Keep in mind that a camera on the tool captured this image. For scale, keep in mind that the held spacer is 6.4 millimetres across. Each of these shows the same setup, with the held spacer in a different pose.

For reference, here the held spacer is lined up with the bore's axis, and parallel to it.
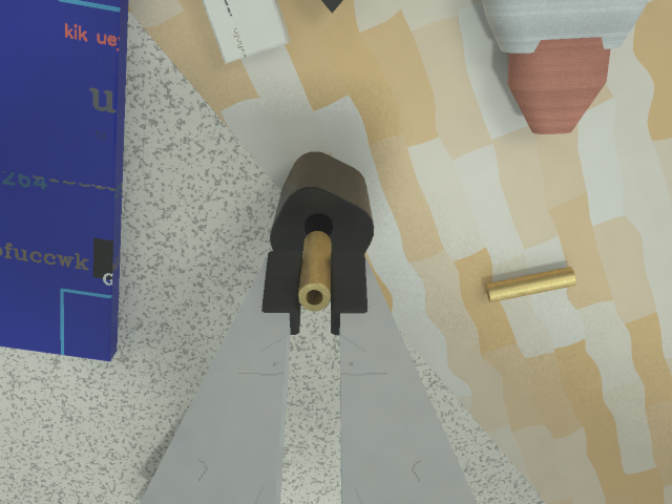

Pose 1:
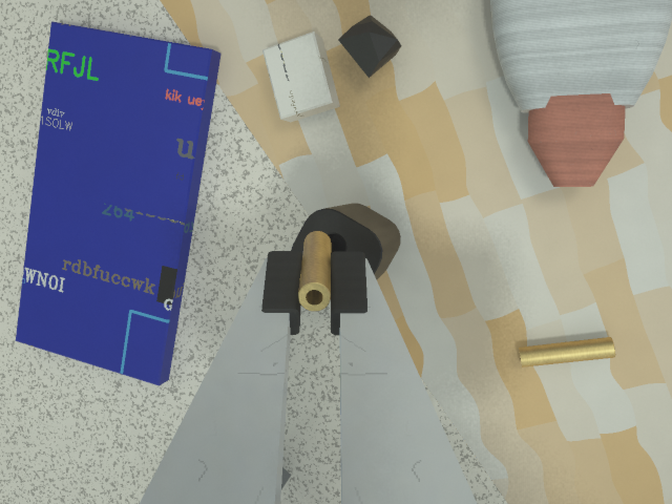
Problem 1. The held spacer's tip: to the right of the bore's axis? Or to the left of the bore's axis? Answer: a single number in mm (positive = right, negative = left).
3
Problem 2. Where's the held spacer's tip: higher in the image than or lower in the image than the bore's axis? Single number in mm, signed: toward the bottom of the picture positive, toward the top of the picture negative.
-4
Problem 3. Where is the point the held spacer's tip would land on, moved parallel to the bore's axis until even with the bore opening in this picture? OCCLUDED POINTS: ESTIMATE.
(342, 233)

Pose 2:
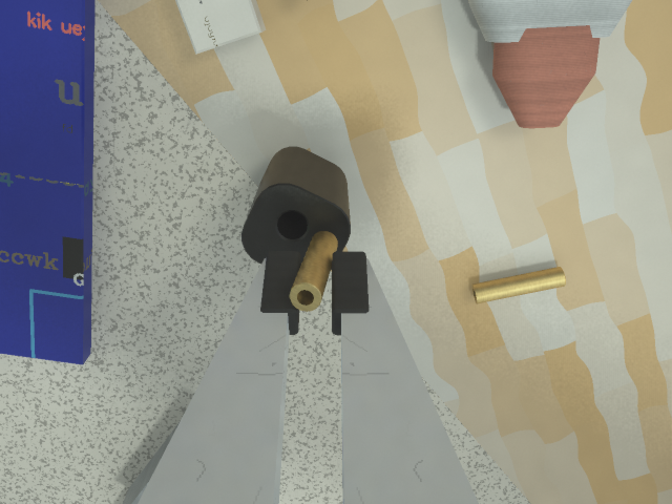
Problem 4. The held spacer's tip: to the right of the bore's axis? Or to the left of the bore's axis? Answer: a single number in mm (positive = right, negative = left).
8
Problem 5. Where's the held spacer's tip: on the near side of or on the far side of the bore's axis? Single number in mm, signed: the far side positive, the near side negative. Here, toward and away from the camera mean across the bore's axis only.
2
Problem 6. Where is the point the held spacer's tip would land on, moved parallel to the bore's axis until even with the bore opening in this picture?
(324, 237)

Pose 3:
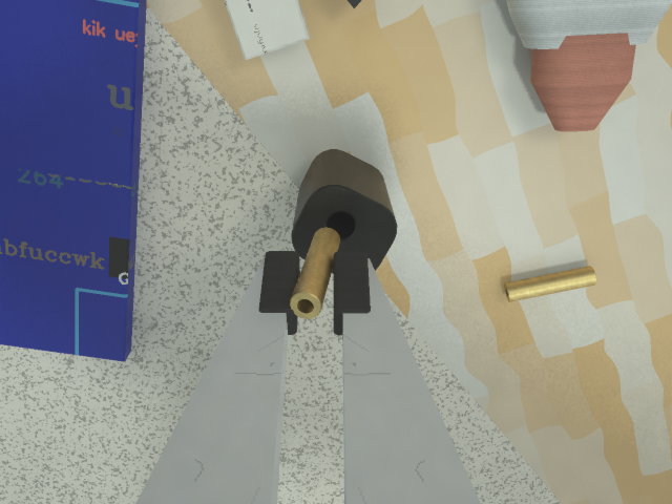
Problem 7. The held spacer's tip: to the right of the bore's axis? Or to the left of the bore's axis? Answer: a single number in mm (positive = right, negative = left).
-3
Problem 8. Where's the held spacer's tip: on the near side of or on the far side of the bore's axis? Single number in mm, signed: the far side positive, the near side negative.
0
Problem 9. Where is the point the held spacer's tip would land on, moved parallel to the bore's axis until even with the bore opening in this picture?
(327, 226)

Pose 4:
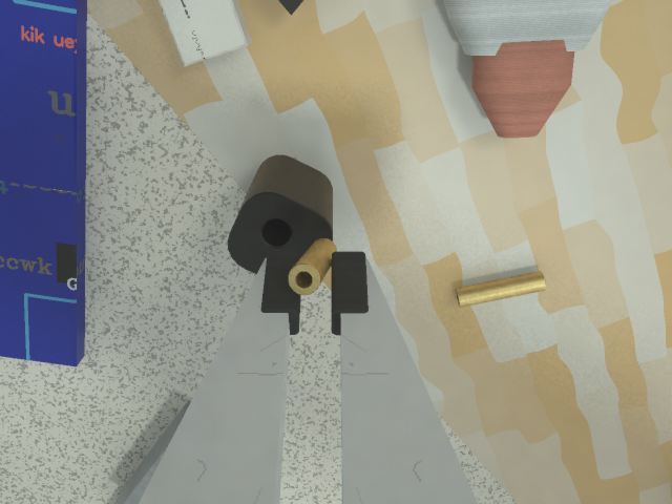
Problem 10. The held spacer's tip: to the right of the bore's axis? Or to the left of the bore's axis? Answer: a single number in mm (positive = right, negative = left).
12
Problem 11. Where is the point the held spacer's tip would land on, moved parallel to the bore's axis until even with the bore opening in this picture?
(324, 238)

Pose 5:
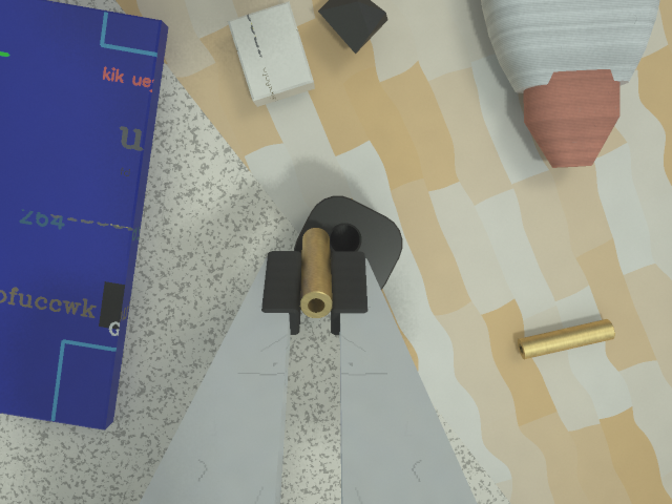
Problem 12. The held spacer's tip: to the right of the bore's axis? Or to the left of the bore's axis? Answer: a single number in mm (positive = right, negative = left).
-7
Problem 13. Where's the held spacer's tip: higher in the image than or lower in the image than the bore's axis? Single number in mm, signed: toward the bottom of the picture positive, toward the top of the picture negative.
0
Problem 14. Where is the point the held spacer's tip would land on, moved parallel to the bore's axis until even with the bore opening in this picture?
(316, 238)

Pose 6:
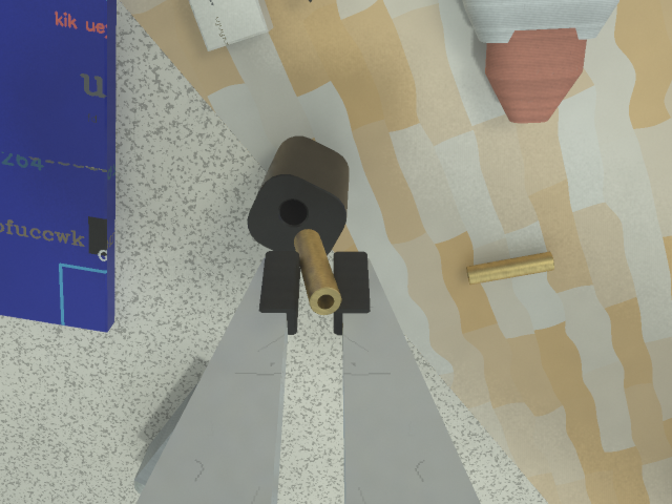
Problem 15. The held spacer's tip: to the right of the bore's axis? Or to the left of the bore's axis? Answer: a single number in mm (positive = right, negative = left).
5
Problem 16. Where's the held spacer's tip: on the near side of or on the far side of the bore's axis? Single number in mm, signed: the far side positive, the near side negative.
-2
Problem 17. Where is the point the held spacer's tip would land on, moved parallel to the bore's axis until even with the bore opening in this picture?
(313, 212)
